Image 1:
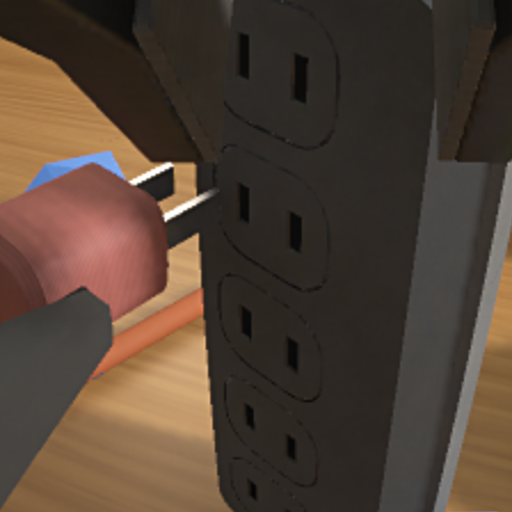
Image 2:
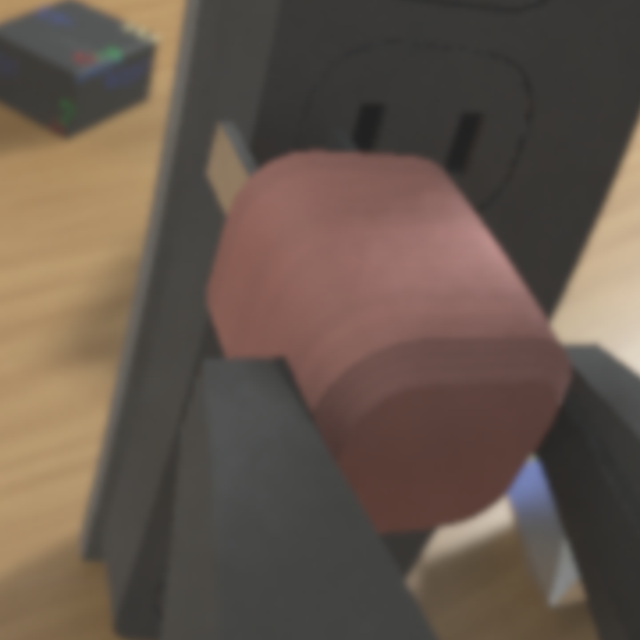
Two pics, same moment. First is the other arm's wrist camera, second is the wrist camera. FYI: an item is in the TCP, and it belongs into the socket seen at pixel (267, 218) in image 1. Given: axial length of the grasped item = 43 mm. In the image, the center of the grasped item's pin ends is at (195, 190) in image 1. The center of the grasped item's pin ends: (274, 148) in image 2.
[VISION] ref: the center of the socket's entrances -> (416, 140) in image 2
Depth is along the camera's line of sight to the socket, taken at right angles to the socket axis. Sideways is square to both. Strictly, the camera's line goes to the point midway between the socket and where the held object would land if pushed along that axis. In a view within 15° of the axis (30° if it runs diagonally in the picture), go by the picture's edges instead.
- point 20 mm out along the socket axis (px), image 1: (176, 267)
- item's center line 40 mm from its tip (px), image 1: (14, 286)
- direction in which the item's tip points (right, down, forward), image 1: [0.59, -0.39, 0.71]
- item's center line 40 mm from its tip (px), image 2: (425, 434)
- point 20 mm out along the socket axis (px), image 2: (488, 253)
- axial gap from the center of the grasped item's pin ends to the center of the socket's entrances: 1.7 mm
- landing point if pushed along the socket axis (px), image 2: (270, 139)
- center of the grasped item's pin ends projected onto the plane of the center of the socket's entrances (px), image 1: (202, 186)
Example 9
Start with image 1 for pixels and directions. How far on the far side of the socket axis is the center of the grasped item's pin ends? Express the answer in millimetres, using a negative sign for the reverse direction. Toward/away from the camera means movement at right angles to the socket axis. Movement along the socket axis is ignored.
14.2
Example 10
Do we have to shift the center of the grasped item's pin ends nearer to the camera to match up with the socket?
yes
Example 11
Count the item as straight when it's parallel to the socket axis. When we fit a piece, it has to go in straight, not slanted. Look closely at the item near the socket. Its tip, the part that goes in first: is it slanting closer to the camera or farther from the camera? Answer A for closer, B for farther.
B
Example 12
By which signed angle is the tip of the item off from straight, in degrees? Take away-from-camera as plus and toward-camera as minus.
+2.8°
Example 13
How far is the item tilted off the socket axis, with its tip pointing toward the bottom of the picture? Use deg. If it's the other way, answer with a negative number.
-2.1
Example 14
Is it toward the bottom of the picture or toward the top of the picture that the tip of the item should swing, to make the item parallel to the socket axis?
down
